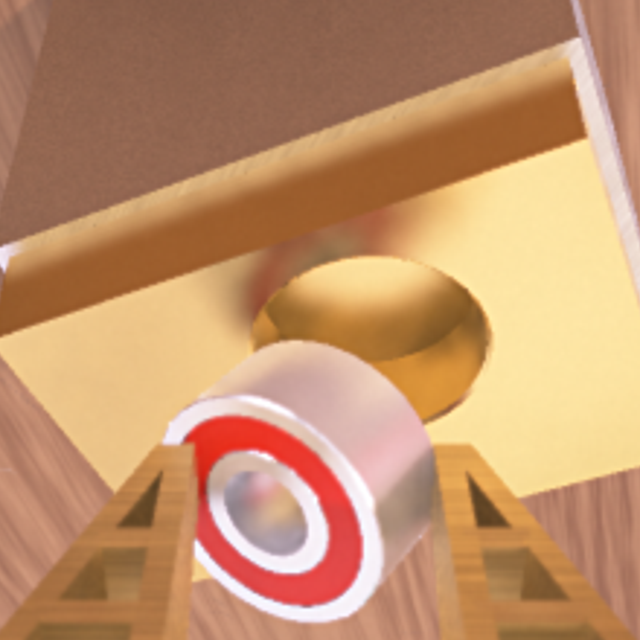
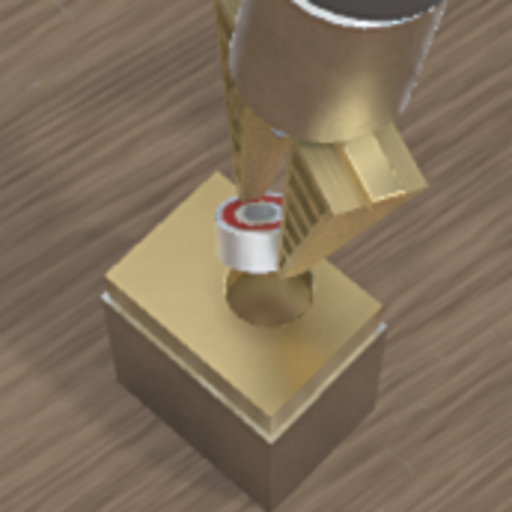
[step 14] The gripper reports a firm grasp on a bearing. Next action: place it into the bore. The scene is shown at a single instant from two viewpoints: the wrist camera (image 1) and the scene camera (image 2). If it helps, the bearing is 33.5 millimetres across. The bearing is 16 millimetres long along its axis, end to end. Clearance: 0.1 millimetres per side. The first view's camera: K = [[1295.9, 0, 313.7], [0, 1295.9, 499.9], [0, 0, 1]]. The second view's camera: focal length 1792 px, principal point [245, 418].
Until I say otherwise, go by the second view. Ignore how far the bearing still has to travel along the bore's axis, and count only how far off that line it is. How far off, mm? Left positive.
3 mm
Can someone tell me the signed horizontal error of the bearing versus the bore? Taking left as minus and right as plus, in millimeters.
-3 mm
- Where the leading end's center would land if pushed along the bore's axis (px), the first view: [327, 355]
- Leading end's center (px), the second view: [261, 249]
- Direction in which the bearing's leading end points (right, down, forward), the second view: [0.04, 0.82, 0.56]
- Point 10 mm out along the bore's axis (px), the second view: [269, 274]
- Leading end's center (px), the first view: [327, 454]
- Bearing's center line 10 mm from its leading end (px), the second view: [260, 226]
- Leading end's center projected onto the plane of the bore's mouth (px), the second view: [261, 273]
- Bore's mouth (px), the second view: [269, 286]
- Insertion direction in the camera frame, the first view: [0.00, -0.76, 0.65]
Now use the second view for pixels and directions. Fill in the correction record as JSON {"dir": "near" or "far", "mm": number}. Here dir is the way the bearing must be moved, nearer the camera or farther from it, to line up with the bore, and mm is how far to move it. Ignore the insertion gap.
{"dir": "near", "mm": 6}
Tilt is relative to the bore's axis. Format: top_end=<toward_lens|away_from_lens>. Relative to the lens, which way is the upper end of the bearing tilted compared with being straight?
top_end=away_from_lens
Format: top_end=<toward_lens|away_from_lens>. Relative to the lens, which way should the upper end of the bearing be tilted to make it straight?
top_end=toward_lens
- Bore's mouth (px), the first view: [370, 352]
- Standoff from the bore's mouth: 19 mm
